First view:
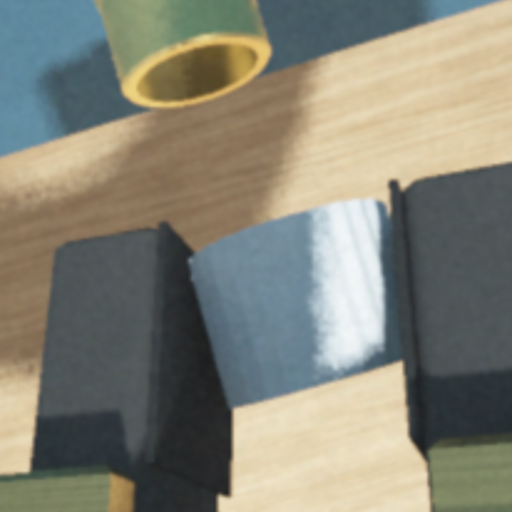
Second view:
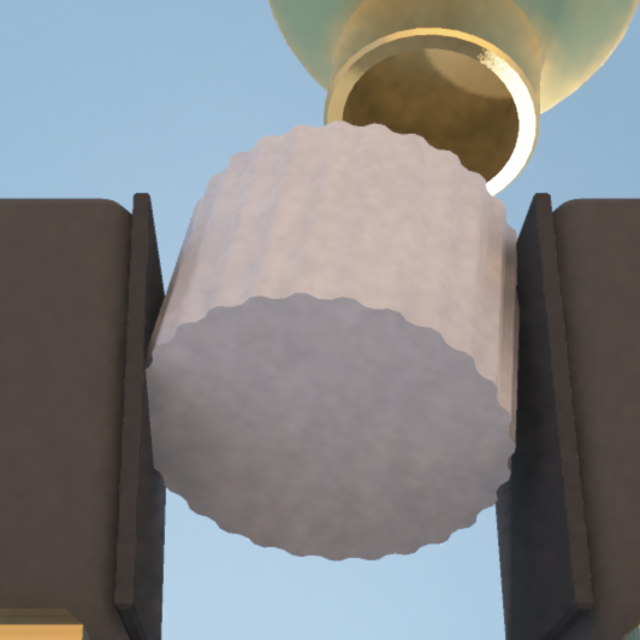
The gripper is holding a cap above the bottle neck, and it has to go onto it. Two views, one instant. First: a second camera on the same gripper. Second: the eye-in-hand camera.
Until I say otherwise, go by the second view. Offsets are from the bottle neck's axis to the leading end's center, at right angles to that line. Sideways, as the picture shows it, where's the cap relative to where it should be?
Too far left

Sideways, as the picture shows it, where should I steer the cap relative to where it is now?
Further right

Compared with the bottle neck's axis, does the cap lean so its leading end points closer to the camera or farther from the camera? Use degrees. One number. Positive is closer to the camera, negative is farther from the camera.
0

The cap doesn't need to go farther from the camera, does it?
Yes, it does.

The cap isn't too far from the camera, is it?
No, it isn't.
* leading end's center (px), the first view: [286, 235]
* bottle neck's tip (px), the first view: [197, 74]
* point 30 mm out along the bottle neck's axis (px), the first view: [275, 338]
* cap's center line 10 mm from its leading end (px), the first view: [313, 324]
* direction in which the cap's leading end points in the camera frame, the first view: [-0.28, -0.96, 0.10]
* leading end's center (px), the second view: [351, 263]
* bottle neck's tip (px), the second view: [429, 127]
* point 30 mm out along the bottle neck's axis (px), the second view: [395, 398]
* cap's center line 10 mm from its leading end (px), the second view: [333, 366]
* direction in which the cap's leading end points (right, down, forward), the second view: [0.16, -0.68, 0.71]
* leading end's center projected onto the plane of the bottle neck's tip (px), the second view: [380, 102]
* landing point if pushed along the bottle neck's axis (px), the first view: [236, 65]
